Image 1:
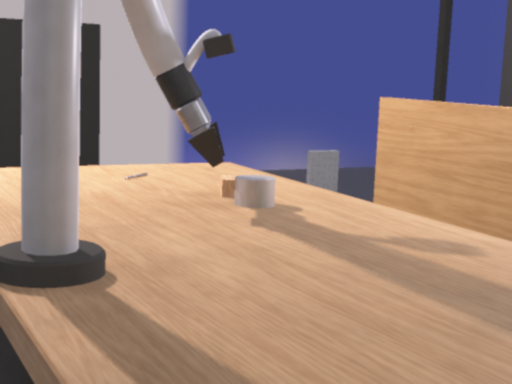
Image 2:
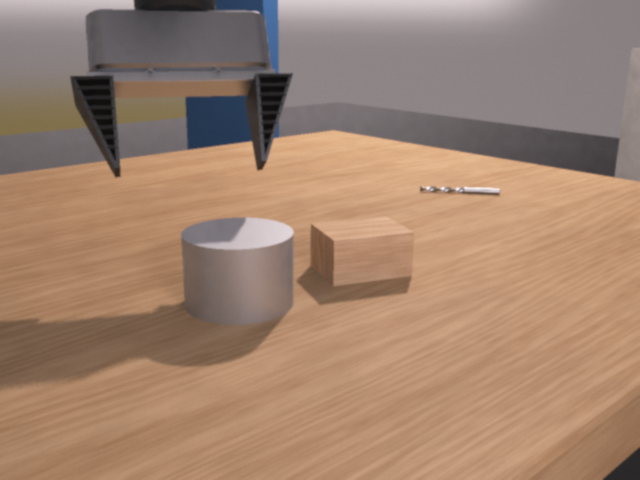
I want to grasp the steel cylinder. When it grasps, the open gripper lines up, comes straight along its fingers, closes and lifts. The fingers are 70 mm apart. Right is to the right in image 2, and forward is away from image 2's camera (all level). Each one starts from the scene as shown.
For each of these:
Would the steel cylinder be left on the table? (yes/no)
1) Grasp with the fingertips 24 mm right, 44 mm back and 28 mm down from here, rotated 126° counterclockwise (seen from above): no
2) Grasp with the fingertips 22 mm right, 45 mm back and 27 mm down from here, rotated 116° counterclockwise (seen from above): no
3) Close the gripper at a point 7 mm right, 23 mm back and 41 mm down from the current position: yes
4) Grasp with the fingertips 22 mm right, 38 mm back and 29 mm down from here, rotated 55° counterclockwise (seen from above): no
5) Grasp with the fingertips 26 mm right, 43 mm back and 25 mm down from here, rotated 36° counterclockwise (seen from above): no
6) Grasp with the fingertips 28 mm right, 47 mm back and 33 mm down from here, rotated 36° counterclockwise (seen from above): no
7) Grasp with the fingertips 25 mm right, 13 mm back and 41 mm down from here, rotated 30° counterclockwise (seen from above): yes
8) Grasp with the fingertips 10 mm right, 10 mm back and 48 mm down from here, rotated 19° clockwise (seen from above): yes
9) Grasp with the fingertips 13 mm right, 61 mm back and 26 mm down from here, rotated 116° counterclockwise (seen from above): yes
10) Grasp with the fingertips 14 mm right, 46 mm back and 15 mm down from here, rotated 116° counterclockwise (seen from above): yes
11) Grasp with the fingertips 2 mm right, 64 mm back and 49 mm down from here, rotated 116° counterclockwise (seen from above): yes
